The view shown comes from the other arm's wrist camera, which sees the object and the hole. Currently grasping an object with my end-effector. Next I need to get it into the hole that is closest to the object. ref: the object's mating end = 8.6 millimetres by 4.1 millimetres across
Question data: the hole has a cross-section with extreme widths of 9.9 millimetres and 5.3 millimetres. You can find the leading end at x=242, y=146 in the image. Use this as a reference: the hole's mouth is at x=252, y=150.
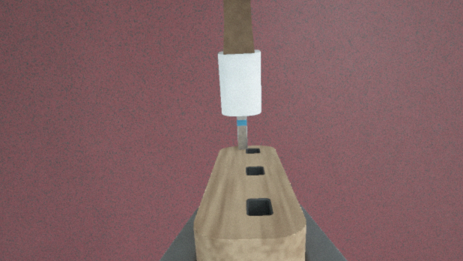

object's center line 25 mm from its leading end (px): x=240, y=87
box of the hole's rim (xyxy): [246, 148, 259, 153]
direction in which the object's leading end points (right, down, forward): [0.04, 0.88, 0.47]
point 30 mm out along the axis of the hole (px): x=250, y=76
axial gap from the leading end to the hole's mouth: 1.3 mm
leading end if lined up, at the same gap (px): x=252, y=147
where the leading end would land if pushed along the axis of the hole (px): x=243, y=149
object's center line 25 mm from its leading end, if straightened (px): x=240, y=86
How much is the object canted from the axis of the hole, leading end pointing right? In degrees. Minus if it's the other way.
0
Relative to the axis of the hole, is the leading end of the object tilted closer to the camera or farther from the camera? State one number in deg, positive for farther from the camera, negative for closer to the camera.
+8
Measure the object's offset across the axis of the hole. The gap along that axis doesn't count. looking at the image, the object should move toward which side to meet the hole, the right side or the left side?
the right side
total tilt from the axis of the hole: 8°
